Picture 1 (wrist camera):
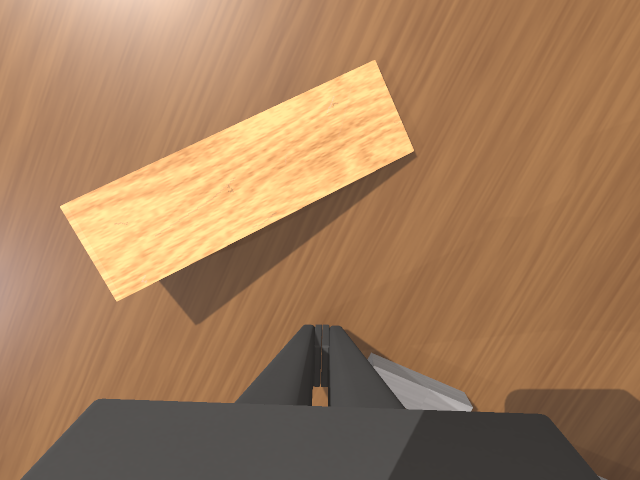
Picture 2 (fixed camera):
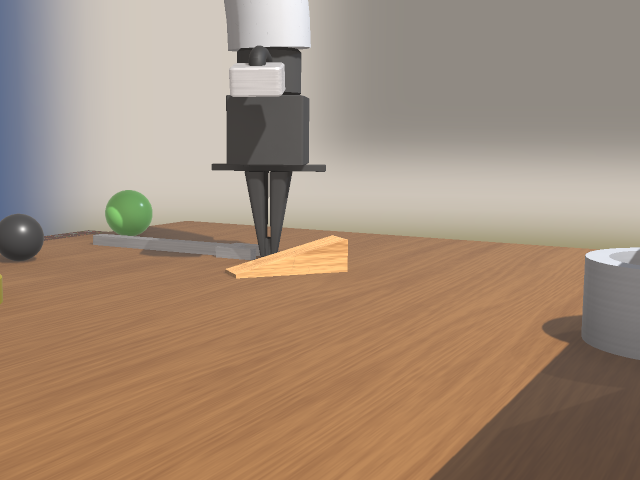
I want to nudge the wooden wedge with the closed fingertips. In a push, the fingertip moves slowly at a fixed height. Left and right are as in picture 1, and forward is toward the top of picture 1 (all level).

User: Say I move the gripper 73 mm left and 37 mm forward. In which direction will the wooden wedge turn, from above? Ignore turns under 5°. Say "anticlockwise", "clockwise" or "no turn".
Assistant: clockwise

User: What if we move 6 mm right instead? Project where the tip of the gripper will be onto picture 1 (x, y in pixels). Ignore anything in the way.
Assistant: (338, 342)
